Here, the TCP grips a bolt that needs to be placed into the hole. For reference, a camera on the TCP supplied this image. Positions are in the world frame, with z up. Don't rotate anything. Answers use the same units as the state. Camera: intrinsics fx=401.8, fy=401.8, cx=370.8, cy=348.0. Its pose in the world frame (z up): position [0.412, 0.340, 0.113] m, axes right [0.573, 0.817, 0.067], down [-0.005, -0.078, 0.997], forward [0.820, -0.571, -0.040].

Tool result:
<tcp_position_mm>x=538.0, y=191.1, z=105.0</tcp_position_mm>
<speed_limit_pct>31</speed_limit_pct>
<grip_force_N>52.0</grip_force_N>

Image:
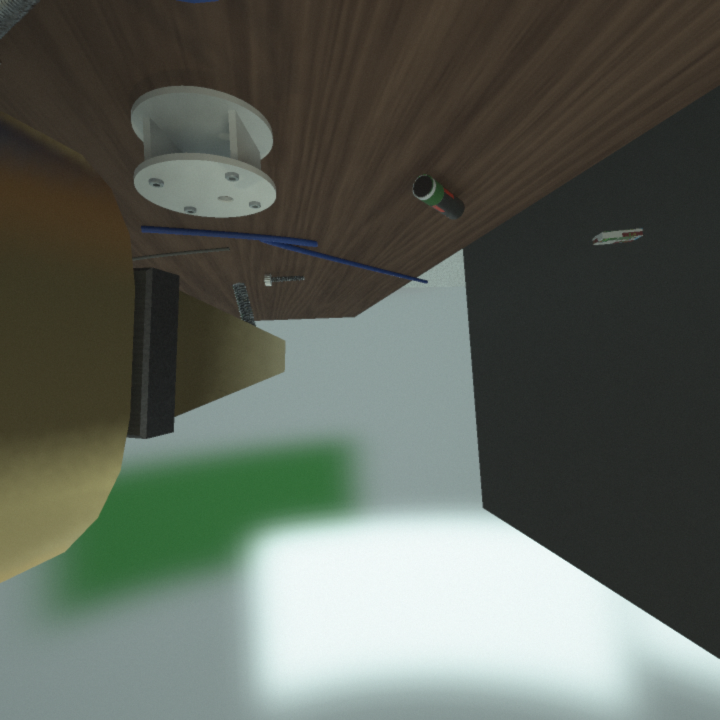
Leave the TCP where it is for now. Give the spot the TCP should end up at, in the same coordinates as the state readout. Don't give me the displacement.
x=538.0, y=191.1, z=105.0
